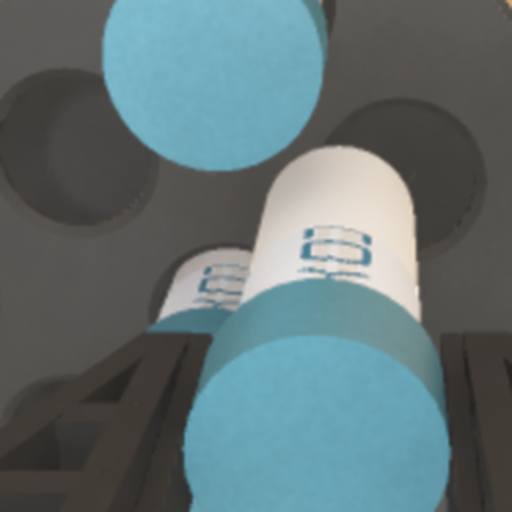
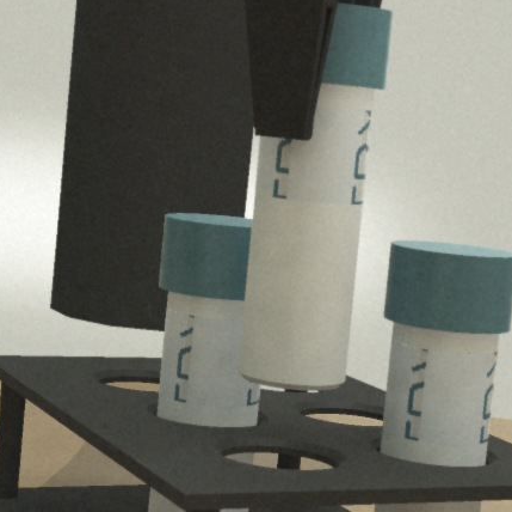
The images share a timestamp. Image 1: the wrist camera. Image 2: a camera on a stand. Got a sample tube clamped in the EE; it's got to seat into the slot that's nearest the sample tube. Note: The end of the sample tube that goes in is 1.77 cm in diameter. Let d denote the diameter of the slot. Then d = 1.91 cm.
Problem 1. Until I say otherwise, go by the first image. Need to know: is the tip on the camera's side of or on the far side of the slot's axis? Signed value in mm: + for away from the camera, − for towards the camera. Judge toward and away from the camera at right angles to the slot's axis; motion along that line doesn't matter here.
+1.2

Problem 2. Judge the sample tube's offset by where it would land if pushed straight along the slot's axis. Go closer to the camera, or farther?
Closer.

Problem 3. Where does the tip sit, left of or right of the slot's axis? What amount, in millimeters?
7.3 mm left

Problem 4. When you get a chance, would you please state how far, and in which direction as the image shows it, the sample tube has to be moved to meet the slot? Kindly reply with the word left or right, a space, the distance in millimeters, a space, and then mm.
right 7.3 mm

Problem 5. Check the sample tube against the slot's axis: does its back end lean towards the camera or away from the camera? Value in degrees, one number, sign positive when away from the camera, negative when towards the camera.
0
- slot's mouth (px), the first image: [400, 183]
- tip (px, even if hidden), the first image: [339, 217]
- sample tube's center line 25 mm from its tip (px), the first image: [332, 293]
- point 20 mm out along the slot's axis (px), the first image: [402, 235]
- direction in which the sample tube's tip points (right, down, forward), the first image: [0.00, -0.44, 0.90]
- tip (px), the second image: [290, 380]
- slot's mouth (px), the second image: [279, 452]
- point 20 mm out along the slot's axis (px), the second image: [292, 329]
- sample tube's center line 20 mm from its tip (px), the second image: [302, 259]
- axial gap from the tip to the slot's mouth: 10.4 mm
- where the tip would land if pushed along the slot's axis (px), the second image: [284, 443]
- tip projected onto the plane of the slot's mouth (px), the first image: [342, 191]
